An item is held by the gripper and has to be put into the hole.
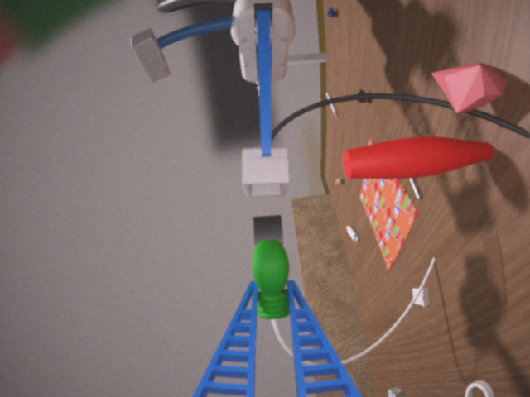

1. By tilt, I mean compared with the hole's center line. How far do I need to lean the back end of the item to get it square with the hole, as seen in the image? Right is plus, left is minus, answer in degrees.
-2°

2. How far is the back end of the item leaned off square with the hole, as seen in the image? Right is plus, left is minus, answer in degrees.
2°

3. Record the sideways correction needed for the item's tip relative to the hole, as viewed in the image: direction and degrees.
Right, 2°
